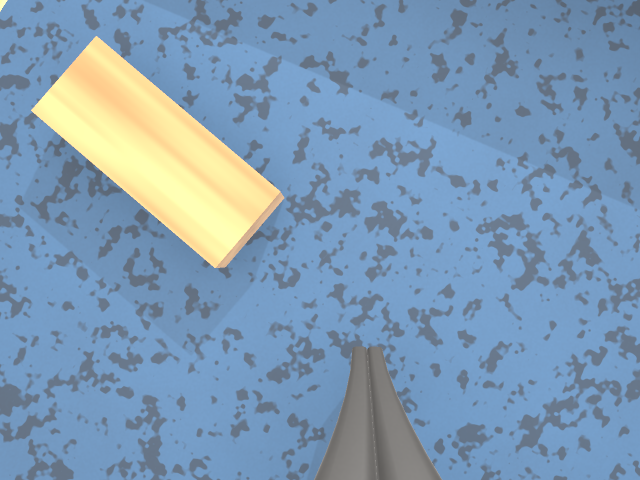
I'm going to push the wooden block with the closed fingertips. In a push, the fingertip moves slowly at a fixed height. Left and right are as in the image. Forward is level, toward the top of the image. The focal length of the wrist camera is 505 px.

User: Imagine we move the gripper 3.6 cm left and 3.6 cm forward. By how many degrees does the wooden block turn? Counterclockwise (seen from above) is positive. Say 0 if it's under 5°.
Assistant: 0
